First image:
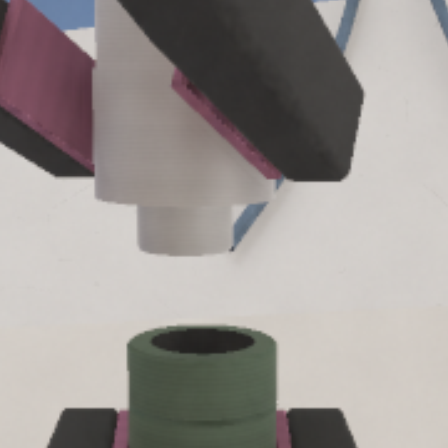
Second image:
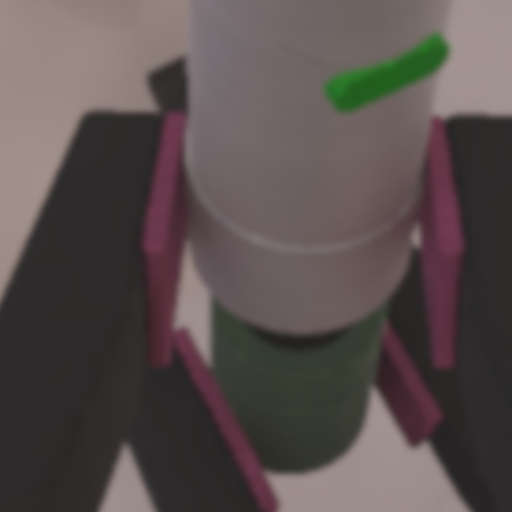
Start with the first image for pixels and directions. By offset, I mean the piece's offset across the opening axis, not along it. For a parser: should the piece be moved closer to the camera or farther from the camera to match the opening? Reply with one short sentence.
It should be moved farther from the camera.
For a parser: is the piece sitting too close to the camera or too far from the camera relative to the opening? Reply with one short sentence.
It is too close to the camera.
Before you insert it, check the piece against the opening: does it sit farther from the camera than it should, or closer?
Closer
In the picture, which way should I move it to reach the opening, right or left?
right
